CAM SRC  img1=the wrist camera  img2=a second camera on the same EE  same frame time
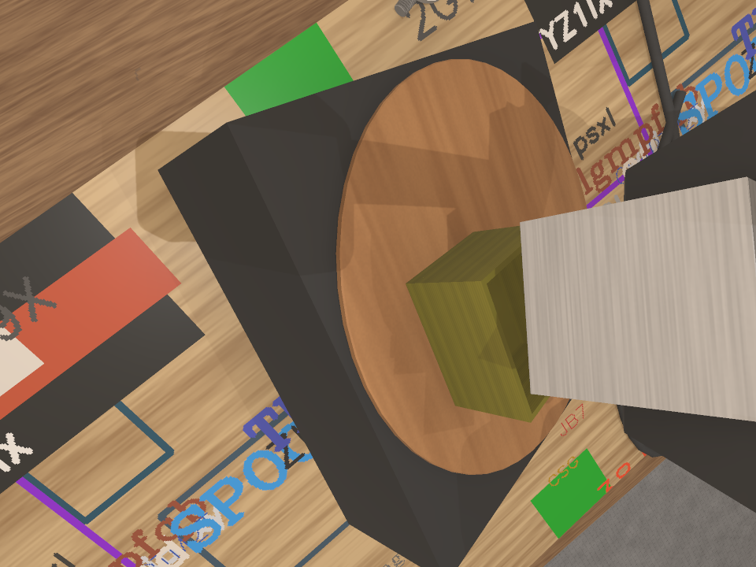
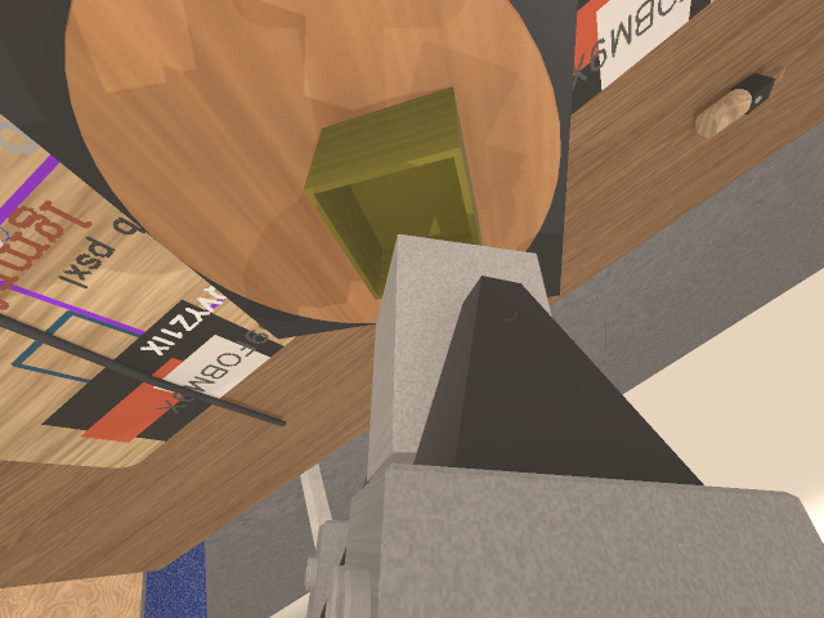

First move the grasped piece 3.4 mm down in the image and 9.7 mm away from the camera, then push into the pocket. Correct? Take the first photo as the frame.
Not yet. Swing the grasped piece's rear end 3 degrees down in the image, pivoting on its leading end. Twist it 29 degrees counterclockwise, as seen from its rear end. Then make that move, and push it straight in.

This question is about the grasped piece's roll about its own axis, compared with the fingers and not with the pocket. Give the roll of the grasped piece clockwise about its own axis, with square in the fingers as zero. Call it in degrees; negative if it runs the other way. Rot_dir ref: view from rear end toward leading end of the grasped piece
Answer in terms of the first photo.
-4

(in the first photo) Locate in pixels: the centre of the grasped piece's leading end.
(561, 305)

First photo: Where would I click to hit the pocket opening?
(539, 319)

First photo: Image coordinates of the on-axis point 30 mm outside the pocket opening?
(675, 324)

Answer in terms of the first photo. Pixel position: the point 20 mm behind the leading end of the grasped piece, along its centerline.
(661, 301)

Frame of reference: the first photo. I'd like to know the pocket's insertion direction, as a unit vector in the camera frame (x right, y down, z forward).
[-0.65, 0.02, 0.76]

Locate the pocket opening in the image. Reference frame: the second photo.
(407, 241)

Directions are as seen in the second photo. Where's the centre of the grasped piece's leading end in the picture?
(444, 293)

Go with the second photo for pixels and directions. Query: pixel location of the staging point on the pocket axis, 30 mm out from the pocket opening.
(404, 356)

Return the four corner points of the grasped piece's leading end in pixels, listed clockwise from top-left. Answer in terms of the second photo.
(397, 233), (536, 253), (474, 333), (376, 323)

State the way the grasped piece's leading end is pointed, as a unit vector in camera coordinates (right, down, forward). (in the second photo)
[0.00, -0.85, 0.52]

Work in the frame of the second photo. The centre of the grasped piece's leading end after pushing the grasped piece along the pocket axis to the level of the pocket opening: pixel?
(442, 258)

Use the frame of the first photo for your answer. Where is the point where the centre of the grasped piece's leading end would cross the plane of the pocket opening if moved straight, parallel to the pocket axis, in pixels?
(517, 304)

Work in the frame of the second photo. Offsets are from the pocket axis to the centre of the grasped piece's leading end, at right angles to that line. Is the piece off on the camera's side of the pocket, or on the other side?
the other side

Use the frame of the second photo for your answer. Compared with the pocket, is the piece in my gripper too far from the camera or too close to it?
It's too far from the camera.

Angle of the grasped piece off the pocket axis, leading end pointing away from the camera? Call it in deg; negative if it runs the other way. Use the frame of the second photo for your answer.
-3
